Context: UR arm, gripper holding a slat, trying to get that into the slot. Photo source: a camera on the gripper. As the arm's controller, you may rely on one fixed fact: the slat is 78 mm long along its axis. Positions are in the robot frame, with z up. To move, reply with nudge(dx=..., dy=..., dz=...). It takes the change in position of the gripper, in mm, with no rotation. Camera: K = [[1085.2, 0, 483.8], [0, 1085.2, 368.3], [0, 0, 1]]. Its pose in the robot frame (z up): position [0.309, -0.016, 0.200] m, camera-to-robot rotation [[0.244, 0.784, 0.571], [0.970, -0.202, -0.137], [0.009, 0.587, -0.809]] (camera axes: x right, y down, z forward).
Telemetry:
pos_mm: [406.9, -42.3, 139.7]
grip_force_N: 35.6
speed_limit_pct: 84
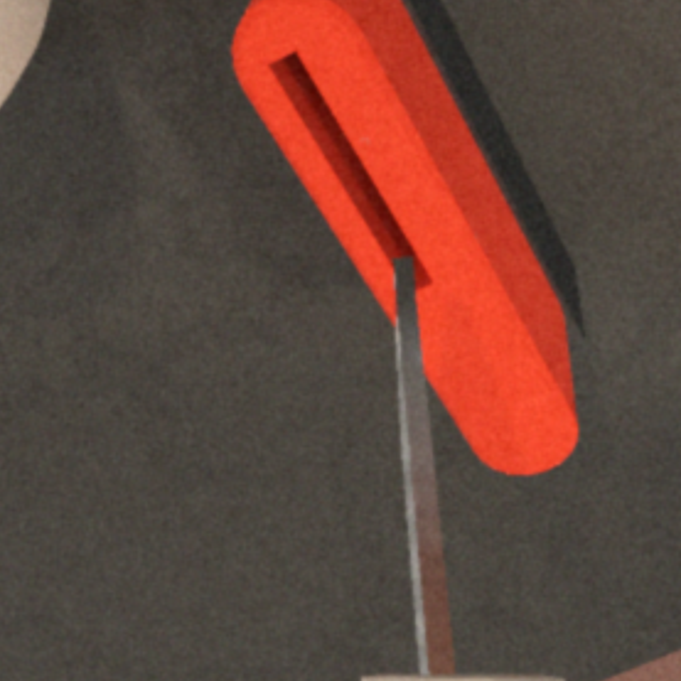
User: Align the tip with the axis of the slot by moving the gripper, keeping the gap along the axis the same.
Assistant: nudge(dx=-17.4, dy=-3.0, dz=0.0)
